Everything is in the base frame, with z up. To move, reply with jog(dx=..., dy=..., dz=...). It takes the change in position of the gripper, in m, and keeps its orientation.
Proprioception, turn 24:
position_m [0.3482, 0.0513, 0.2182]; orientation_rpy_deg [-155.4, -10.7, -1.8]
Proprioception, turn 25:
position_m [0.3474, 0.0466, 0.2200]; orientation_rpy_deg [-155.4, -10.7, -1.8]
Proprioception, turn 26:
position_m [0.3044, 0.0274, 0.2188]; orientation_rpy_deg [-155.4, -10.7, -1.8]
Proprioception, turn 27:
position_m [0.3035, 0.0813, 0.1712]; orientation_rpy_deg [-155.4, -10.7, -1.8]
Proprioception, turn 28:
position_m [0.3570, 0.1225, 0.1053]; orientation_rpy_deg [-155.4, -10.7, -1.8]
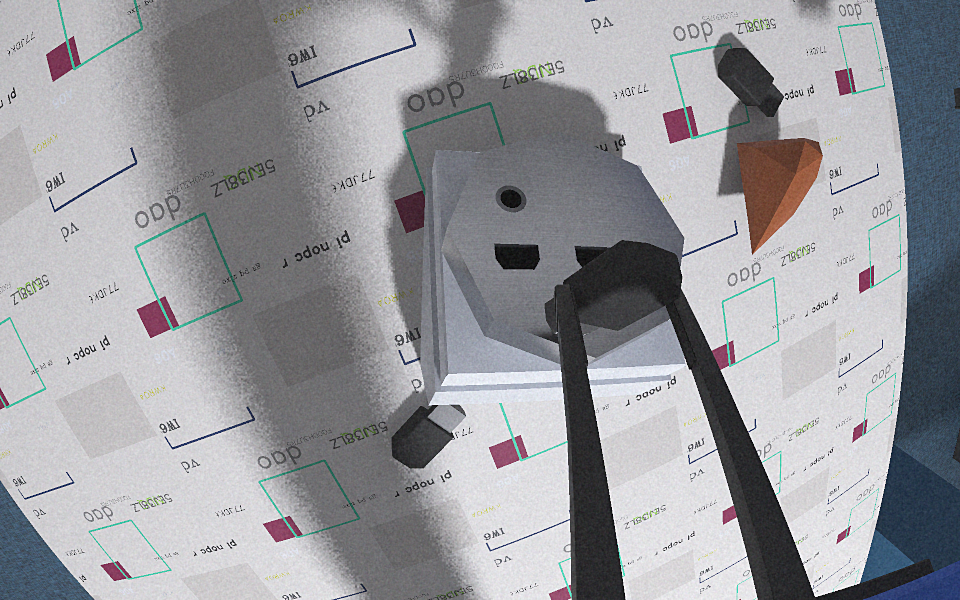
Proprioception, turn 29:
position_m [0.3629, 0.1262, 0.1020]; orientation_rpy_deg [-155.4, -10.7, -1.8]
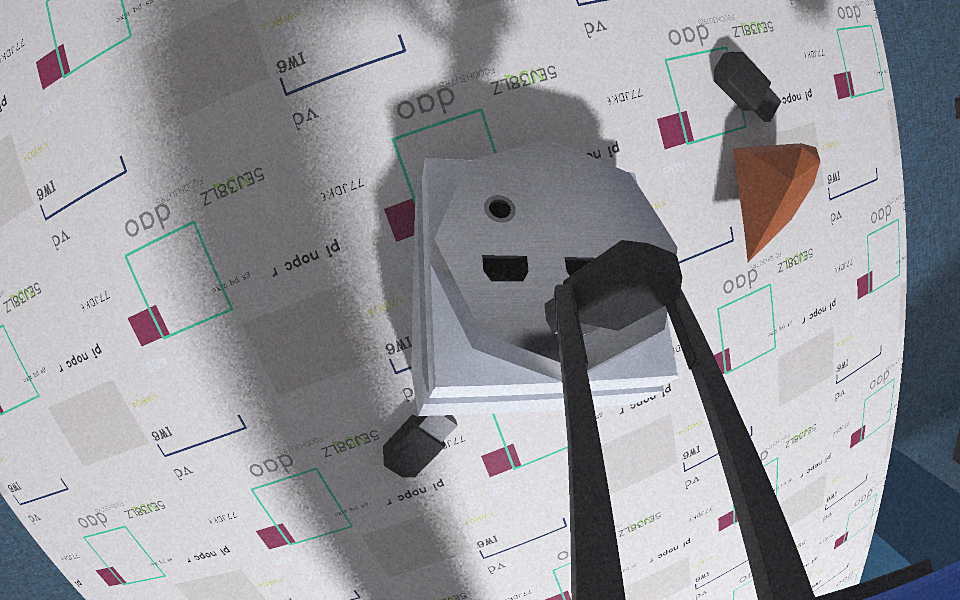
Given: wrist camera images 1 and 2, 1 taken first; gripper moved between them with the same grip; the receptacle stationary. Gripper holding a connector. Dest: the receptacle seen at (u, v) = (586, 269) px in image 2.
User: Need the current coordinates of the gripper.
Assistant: [0.3629, 0.1262, 0.1020]
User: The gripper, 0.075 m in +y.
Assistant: jog(dx=0.0000, dy=0.0750, dz=0.0000)
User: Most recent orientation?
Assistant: [-155.4, -10.7, -1.8]
